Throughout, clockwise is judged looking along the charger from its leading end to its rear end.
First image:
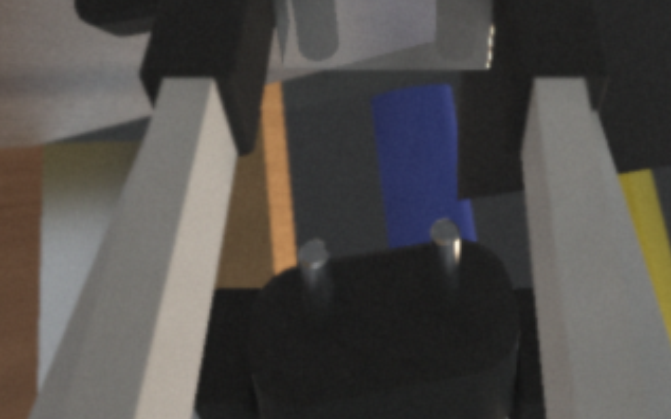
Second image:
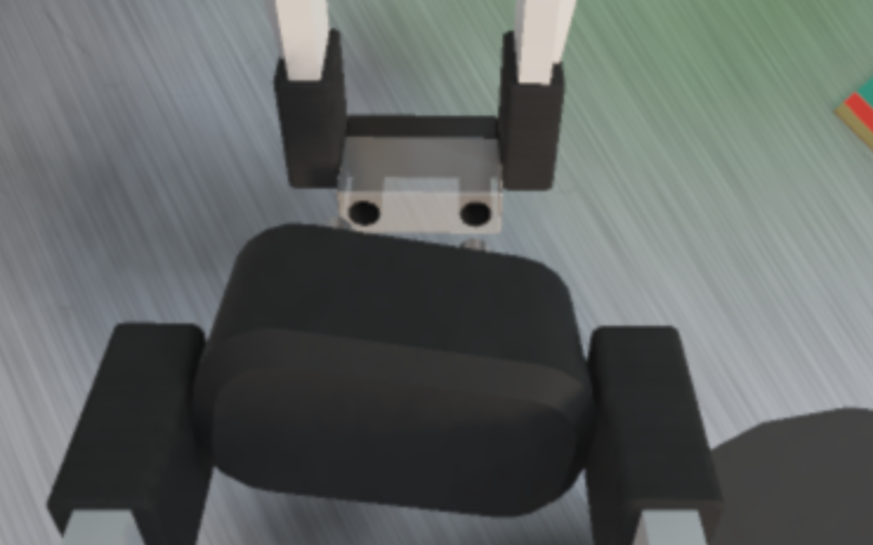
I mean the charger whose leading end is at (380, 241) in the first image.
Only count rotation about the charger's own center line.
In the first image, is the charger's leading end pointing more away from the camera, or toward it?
Toward

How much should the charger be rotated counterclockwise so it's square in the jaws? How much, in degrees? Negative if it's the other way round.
-10

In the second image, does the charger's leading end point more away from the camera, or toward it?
Away
